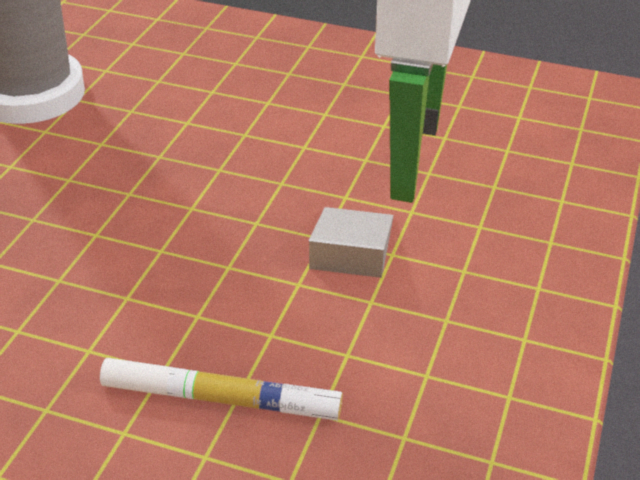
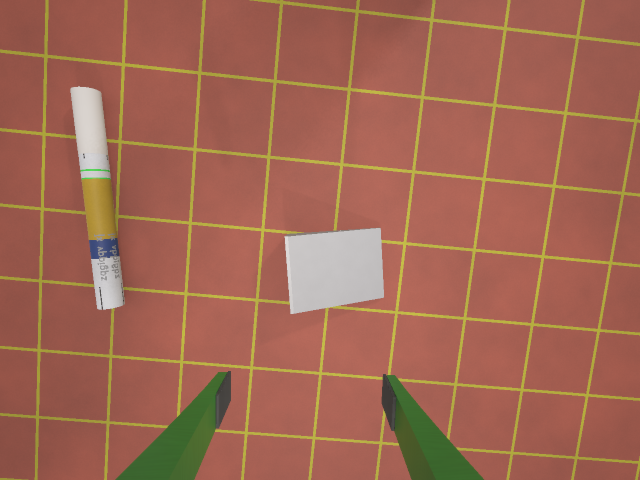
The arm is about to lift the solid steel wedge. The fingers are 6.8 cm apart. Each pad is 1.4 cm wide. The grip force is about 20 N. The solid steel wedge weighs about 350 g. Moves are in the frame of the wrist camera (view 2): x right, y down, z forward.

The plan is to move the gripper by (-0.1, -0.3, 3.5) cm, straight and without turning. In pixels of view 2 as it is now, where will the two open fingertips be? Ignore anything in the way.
(246, 352) and (368, 354)

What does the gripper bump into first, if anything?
Nothing
